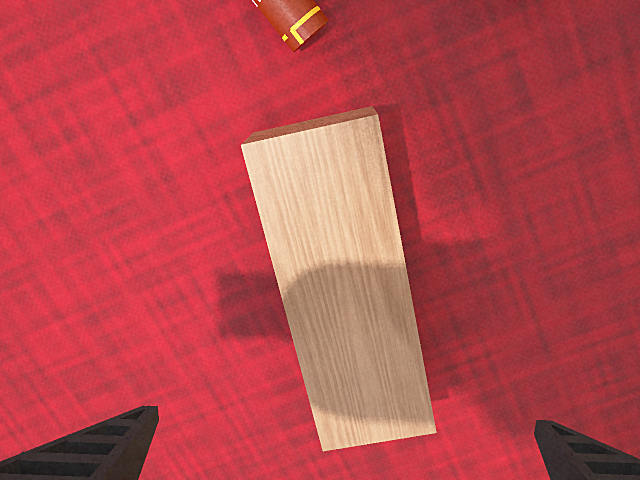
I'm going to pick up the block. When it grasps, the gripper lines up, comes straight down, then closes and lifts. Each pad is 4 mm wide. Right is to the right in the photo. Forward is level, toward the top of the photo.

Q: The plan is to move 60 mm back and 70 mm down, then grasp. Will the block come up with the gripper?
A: No

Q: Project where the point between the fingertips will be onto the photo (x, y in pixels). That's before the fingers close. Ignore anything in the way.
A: (340, 433)

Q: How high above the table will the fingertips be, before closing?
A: 17 mm

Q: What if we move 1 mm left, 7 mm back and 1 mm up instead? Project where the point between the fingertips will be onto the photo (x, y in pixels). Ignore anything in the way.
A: (342, 443)

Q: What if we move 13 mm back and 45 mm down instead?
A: (342, 368)
